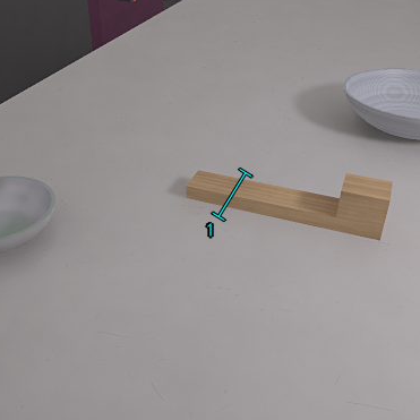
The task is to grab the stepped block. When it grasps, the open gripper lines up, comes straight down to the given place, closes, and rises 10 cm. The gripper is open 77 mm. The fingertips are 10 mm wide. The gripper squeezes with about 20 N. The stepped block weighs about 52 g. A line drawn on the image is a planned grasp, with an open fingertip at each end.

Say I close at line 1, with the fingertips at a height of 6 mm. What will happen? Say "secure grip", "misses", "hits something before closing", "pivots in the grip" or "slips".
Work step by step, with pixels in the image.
Open fingertips: [218, 216] and [245, 172]
Way in: clear.
The fingers overlap it by 7 mm from their tips.
Width at the pads: 29 mm
Once gripped, the pads press on it head-on.
Weight: about 52 g
Center of mass: [304, 201], 61 mm horizontally from the middle of where it's gripped
The pads can hold that.
Answer: secure grip
